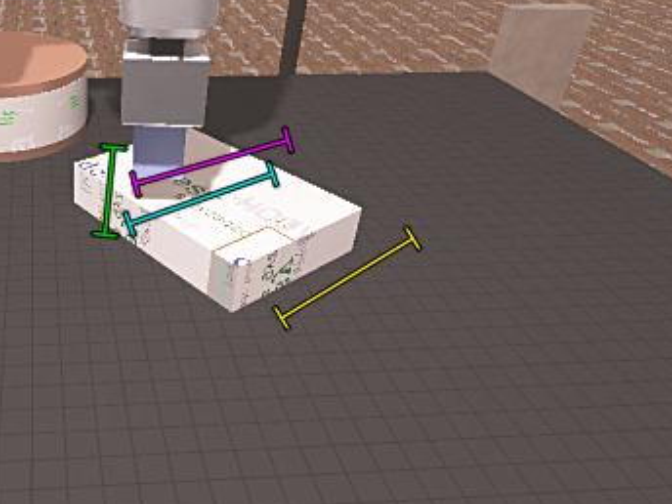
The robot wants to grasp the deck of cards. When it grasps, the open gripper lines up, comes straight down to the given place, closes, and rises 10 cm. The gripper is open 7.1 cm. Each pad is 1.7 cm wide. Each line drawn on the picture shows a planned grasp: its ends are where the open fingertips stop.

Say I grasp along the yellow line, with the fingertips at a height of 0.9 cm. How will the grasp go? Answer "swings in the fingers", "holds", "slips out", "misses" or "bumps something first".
misses
